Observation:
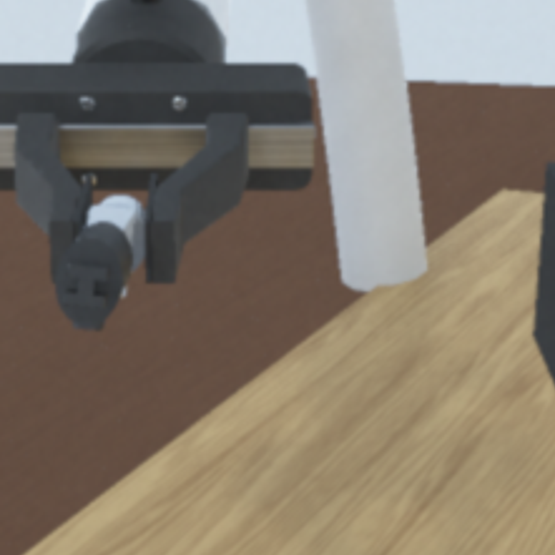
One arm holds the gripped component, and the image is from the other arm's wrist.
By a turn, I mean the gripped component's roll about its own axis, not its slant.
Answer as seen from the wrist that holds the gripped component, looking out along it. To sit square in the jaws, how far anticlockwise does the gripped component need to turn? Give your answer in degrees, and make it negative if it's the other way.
-6
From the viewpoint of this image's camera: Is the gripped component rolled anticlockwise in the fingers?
no
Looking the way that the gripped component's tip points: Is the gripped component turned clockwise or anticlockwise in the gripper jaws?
anticlockwise
